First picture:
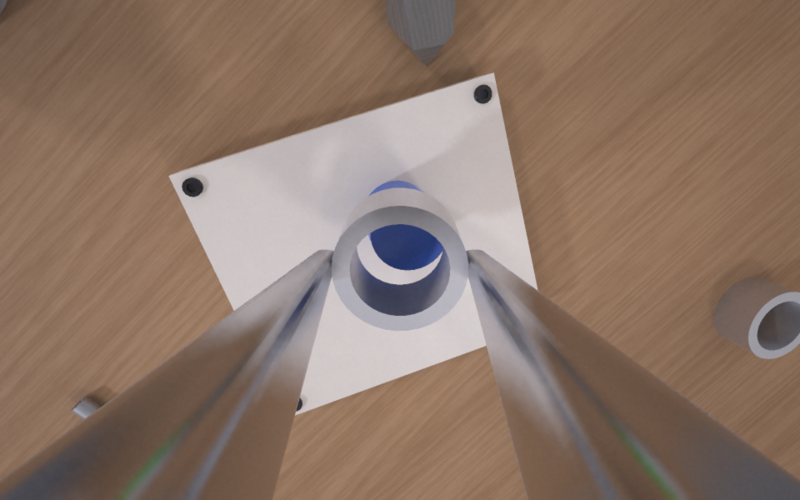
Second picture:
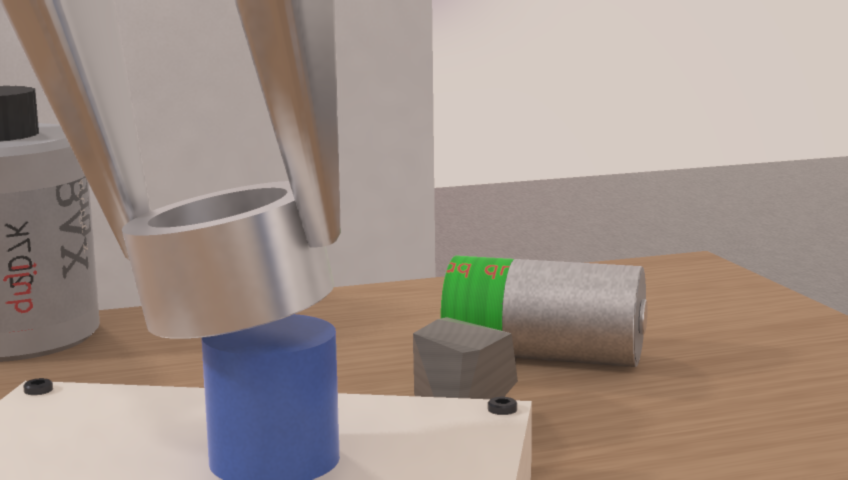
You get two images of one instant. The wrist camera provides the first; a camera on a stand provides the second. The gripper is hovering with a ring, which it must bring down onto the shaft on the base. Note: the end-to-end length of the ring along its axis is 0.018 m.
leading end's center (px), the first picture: (400, 245)
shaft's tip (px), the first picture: (410, 232)
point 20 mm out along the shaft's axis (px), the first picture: (425, 252)
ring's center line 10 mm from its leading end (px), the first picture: (400, 258)
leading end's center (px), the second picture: (241, 305)
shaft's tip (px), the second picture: (269, 333)
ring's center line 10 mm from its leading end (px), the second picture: (228, 252)
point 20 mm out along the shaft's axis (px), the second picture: (264, 225)
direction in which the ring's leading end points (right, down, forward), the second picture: [0.20, 0.95, 0.23]
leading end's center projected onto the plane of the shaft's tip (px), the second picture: (243, 333)
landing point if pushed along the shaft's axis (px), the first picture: (396, 240)

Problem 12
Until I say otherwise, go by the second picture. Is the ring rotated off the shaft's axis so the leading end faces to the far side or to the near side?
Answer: near side

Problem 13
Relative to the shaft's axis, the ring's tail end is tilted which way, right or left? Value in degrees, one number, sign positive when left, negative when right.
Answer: 10

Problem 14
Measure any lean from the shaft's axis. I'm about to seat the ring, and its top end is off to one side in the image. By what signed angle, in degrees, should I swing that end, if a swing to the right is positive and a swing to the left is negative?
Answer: 10°

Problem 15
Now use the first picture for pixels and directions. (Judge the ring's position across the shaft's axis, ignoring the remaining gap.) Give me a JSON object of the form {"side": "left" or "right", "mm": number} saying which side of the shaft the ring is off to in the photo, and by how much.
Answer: {"side": "left", "mm": 4}
